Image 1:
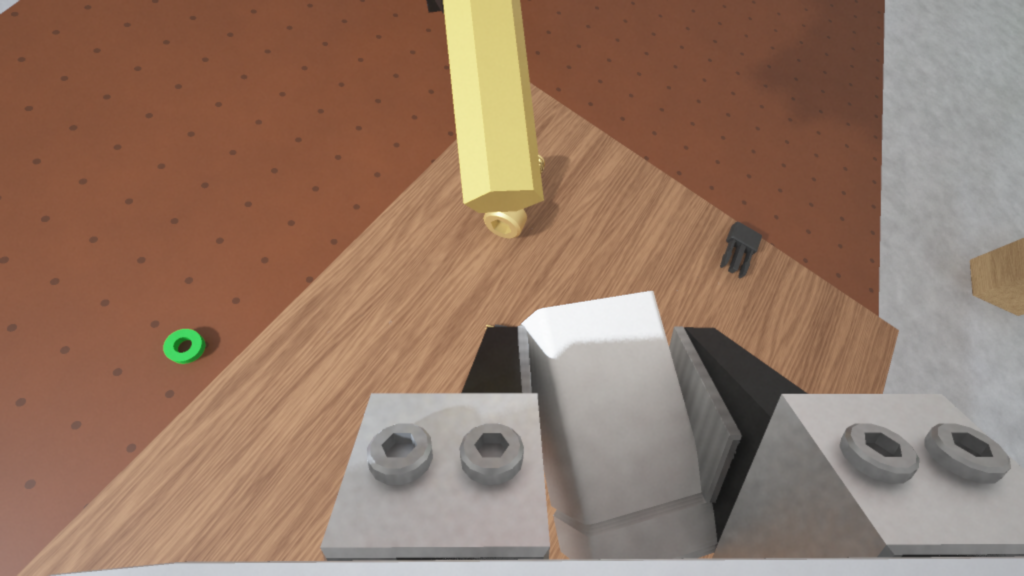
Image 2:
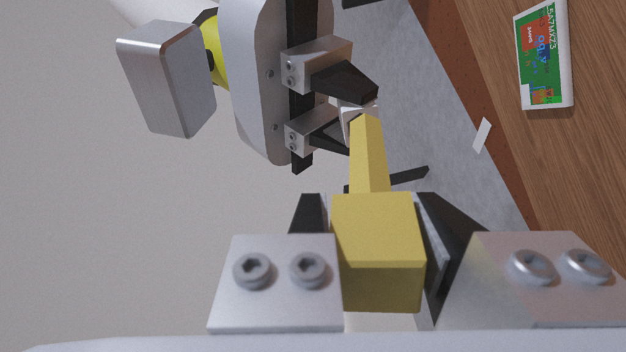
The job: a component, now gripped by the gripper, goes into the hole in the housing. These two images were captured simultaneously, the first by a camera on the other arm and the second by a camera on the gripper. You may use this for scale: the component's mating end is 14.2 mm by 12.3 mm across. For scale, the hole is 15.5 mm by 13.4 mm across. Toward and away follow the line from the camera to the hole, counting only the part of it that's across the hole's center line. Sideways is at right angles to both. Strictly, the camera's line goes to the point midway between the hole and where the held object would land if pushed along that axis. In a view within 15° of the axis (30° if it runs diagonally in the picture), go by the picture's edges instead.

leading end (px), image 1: [504, 202]
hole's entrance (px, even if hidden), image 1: [579, 312]
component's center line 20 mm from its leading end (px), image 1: [492, 93]
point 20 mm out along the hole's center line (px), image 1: [553, 204]
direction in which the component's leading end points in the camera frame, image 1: [0.11, 0.99, -0.11]
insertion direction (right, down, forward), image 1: [0.20, 0.95, -0.23]
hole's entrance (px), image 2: [361, 127]
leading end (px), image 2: [365, 128]
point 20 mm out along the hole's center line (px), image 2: [368, 146]
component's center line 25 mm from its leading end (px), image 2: [367, 162]
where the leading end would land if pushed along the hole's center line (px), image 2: [357, 110]
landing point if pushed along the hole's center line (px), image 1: [529, 319]

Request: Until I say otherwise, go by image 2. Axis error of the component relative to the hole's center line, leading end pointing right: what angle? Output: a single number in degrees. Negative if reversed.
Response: 8.7

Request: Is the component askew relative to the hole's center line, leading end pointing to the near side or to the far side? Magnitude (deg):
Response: 1.4° to the near side

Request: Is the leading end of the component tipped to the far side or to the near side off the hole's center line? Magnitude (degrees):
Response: 1.4° to the near side

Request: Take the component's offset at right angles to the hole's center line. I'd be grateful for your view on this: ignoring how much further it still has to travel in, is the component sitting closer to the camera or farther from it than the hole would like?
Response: closer

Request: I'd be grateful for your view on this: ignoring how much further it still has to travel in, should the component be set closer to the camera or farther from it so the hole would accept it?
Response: farther

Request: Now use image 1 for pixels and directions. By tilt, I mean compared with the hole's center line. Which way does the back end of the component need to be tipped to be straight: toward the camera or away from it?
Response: The back end needs to be tipped away from the camera.

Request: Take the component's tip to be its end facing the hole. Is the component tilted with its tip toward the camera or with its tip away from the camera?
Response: It's tilted 6.4° with its tip away from the camera.
